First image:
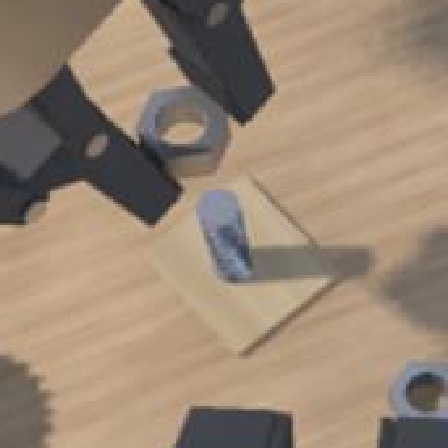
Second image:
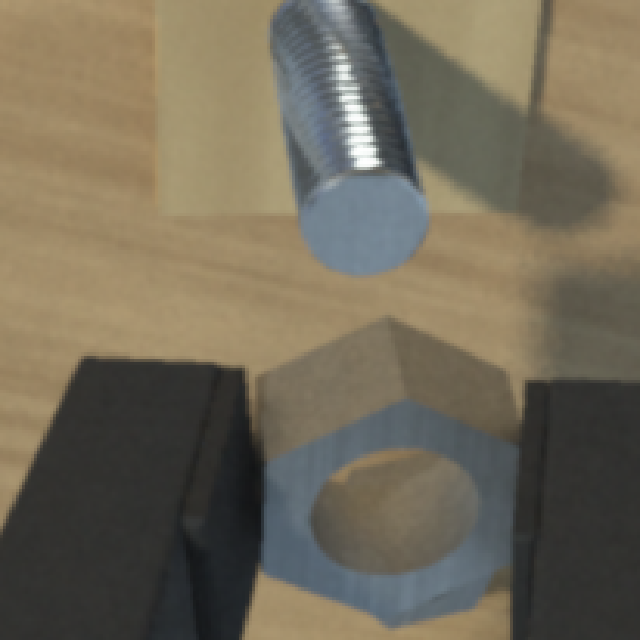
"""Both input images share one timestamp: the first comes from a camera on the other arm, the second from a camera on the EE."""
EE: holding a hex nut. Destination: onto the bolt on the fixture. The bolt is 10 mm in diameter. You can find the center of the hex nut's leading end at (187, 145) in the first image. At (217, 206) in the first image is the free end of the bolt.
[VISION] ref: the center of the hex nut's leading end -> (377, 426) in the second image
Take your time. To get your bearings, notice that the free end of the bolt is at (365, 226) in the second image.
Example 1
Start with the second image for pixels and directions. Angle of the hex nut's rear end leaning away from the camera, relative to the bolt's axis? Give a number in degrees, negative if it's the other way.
0.4

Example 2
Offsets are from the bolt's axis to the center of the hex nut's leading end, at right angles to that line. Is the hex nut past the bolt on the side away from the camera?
No

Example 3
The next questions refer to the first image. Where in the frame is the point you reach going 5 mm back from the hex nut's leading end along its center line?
(183, 131)

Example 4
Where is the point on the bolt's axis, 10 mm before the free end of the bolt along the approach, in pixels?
(211, 183)

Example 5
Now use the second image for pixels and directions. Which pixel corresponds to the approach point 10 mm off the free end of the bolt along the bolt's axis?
(382, 304)

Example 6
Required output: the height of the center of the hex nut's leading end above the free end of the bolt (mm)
25.7

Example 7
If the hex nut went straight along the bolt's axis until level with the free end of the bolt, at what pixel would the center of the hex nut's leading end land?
(334, 208)

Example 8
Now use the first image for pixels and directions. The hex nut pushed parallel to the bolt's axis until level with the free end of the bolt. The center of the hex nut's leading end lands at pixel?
(204, 207)
